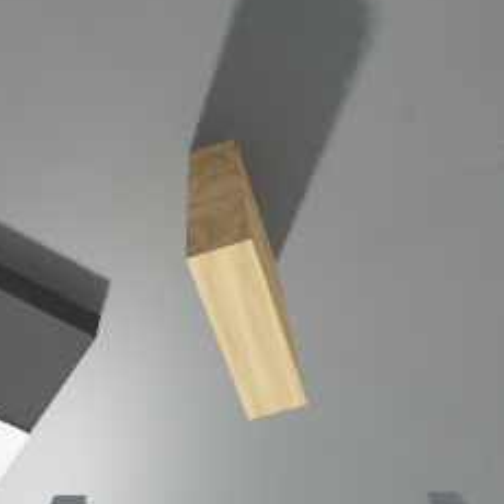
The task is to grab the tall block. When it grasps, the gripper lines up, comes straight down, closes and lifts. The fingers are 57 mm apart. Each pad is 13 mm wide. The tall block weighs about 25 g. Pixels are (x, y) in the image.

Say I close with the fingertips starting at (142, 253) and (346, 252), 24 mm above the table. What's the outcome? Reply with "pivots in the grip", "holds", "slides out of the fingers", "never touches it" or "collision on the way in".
holds
